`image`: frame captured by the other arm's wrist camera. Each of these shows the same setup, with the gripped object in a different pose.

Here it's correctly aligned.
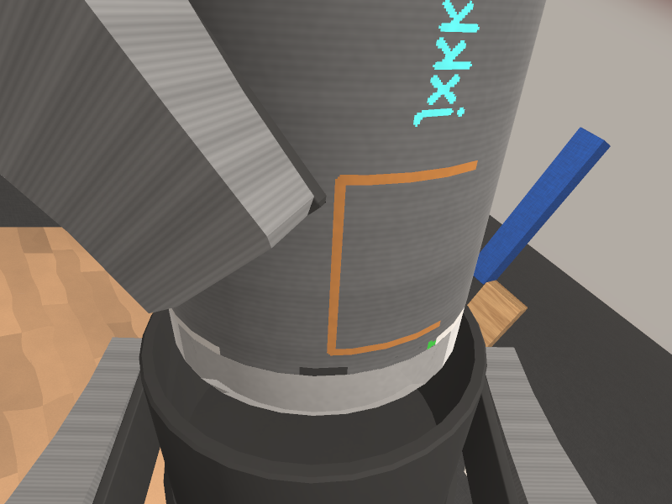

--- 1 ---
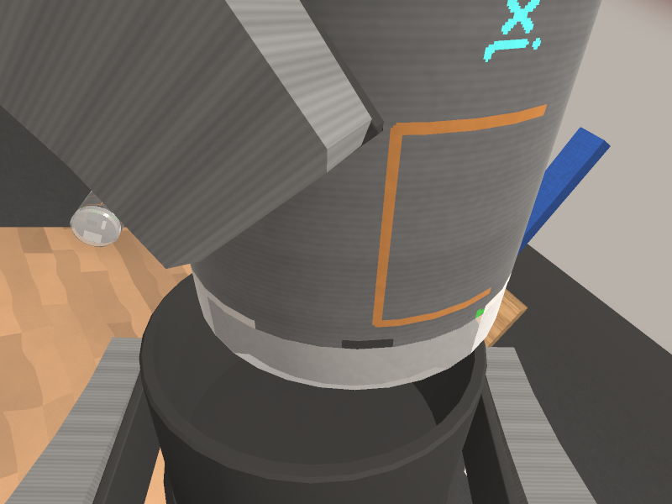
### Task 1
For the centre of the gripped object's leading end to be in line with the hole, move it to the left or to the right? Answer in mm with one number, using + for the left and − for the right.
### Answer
+4
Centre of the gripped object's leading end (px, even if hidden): (347, 278)
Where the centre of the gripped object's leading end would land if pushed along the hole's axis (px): (344, 319)
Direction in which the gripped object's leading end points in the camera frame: [-0.02, 0.82, 0.58]

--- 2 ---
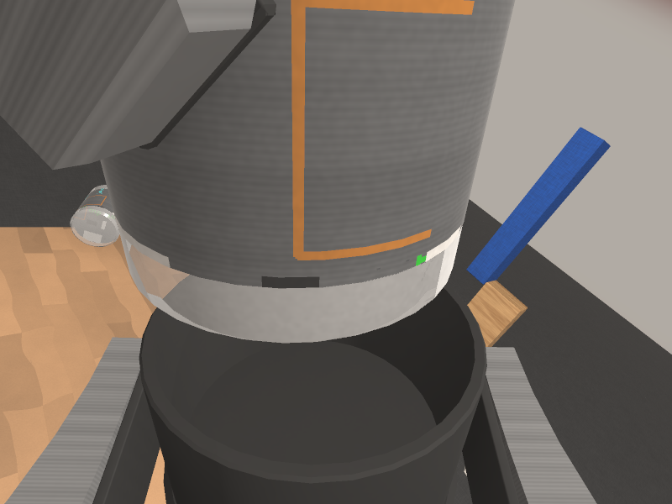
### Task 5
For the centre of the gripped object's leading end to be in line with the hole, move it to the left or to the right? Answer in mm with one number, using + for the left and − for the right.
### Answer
-3
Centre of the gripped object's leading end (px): (296, 246)
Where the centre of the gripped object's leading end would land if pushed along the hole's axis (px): (297, 321)
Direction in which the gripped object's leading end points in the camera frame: [-0.05, 0.85, 0.52]
